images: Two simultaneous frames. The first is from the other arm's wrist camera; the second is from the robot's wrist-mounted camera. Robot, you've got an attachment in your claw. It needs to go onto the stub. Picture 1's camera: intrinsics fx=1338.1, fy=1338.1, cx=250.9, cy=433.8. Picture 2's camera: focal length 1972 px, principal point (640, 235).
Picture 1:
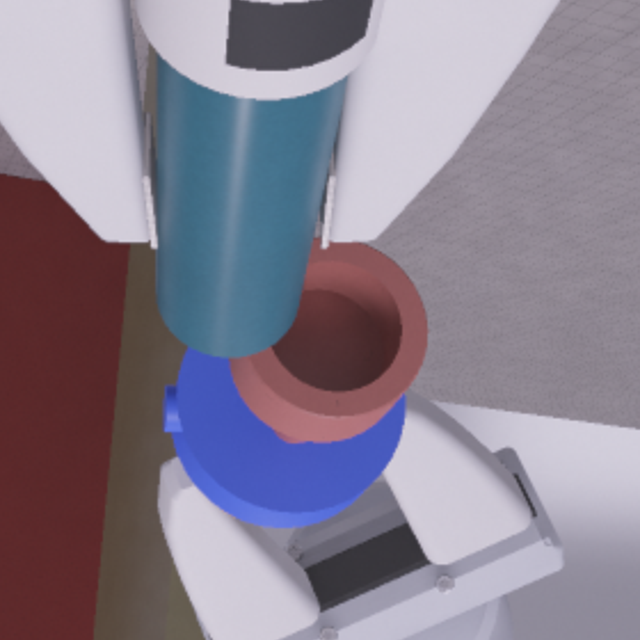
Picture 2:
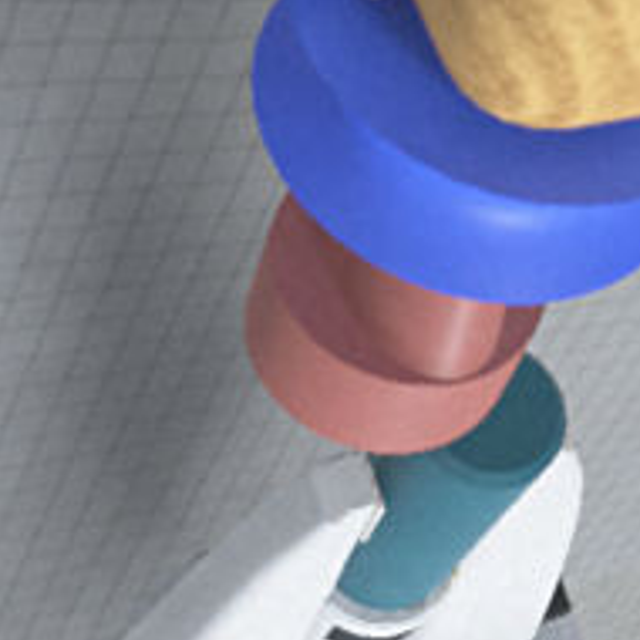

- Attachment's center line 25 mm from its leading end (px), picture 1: (305, 375)
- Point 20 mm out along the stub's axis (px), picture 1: (220, 364)
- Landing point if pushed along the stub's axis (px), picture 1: (352, 261)
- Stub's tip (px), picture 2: (493, 408)
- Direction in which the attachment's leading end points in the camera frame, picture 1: [0.13, -0.24, -0.96]
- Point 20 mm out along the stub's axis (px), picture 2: (545, 343)

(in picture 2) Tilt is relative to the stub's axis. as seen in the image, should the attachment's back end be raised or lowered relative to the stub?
it should be lowered.

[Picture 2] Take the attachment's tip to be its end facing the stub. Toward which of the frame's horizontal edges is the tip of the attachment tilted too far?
Toward the bottom edge
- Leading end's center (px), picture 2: (378, 333)
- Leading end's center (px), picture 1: (334, 325)
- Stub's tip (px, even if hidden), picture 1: (227, 298)
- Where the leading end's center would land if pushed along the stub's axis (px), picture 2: (341, 396)

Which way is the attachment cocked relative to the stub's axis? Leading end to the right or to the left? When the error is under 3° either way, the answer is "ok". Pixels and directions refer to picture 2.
ok
